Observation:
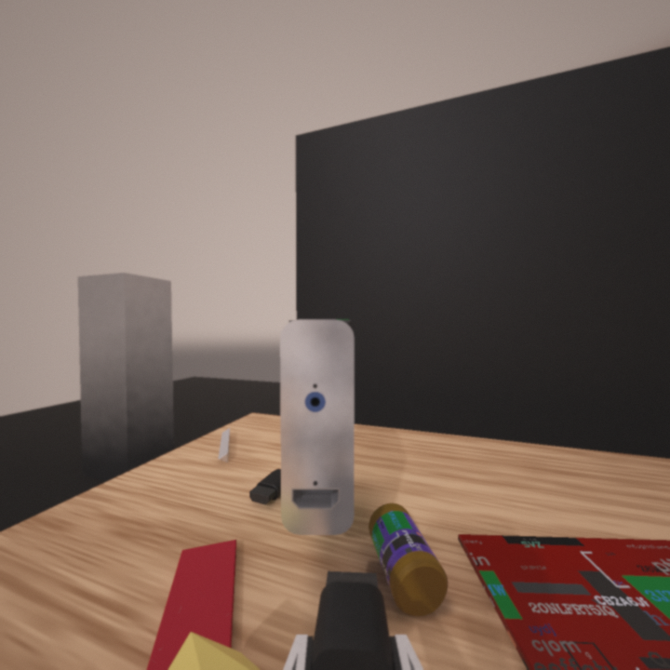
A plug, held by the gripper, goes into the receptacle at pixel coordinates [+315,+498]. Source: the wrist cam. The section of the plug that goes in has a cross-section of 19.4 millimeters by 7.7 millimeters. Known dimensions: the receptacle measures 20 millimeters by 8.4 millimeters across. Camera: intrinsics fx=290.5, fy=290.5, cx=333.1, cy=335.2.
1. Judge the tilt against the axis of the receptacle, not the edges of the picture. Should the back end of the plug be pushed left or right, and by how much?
Right, 4°
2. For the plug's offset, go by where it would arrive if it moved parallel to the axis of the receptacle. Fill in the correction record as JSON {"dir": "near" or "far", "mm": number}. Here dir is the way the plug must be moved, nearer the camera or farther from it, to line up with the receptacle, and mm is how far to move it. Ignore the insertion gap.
{"dir": "near", "mm": 26.5}
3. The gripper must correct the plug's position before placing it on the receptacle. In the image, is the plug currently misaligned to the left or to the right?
To the right
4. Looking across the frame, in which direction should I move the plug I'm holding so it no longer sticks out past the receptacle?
To the left.
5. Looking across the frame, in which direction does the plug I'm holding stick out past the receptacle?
To the right.
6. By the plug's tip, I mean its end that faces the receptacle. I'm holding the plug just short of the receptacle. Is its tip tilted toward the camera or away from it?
Away from the camera.
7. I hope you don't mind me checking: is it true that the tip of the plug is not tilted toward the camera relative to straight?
Yes
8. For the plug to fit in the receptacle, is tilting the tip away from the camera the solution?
No
